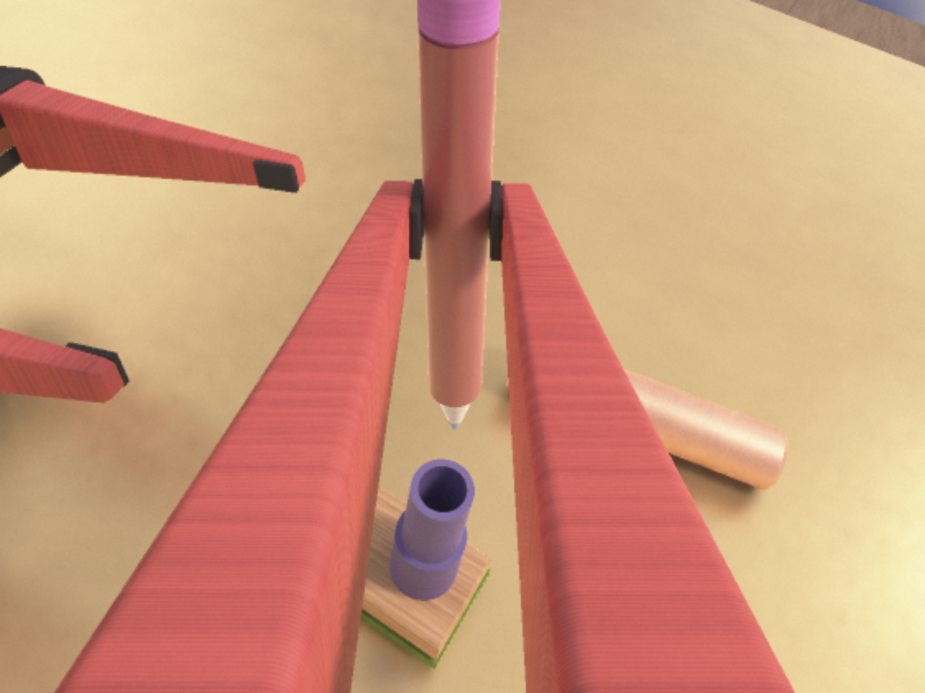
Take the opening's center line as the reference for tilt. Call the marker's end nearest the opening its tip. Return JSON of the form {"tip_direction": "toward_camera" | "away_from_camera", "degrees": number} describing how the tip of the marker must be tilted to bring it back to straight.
{"tip_direction": "toward_camera", "degrees": 2}
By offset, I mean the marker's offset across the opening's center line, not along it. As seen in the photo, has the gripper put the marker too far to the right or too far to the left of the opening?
It has put it too far to the left.
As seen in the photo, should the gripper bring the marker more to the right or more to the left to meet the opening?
It should bring it more to the right.
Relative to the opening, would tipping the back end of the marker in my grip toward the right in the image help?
Yes
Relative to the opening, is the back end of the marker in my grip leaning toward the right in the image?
No
